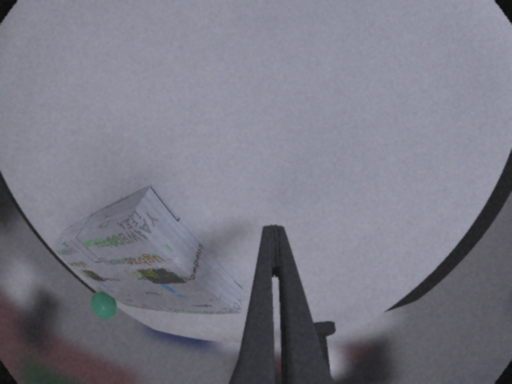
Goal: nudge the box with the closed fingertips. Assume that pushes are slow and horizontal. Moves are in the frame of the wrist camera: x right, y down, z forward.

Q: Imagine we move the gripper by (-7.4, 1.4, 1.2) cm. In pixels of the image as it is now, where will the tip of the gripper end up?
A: (147, 245)

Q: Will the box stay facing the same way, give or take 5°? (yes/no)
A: no

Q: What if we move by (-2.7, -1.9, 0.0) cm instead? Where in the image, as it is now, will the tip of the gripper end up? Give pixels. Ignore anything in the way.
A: (214, 189)

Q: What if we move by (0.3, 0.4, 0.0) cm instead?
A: (278, 239)
